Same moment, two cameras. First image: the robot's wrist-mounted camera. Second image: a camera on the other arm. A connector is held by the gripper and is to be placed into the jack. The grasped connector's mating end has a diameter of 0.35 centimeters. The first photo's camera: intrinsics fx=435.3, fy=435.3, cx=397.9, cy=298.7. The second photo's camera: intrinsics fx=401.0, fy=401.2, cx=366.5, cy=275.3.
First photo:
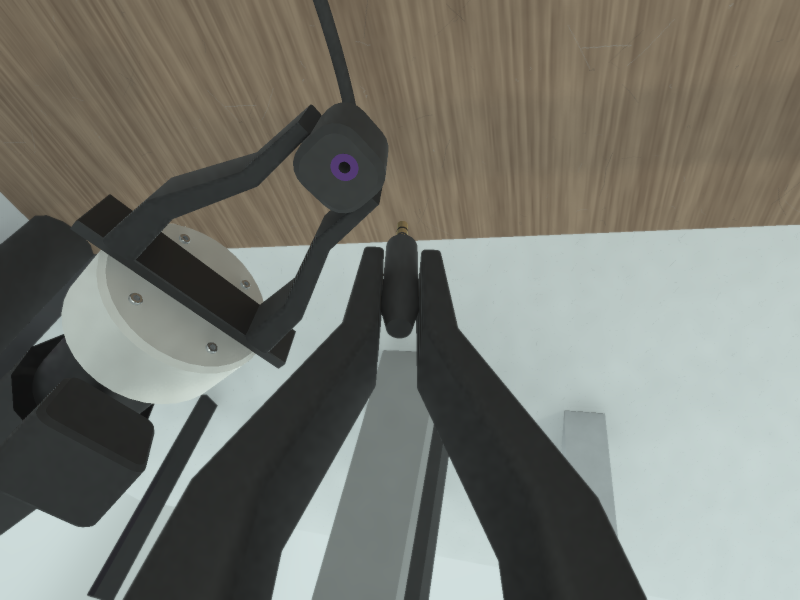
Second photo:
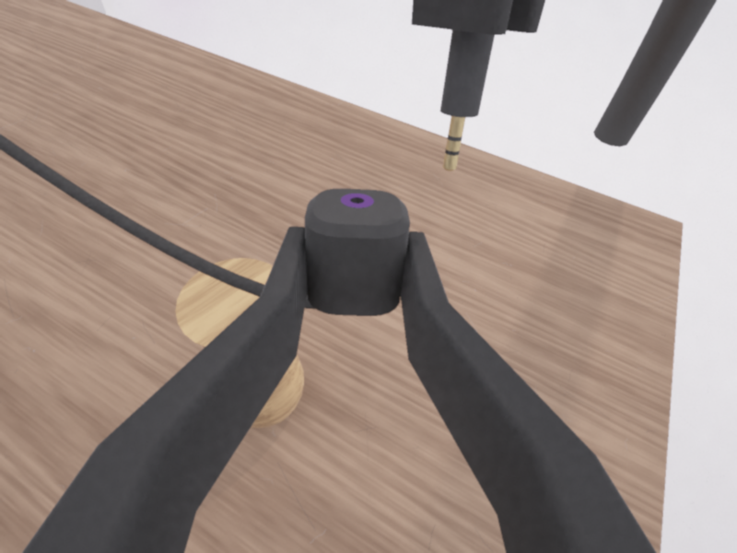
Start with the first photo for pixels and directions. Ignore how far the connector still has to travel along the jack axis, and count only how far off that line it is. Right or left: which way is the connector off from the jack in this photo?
It's off to the right.

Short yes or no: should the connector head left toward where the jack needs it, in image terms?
Yes

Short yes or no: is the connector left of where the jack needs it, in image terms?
No

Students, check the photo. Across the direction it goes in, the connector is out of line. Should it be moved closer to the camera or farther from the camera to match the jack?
Closer

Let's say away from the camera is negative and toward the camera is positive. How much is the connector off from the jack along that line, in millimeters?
-11.7 mm
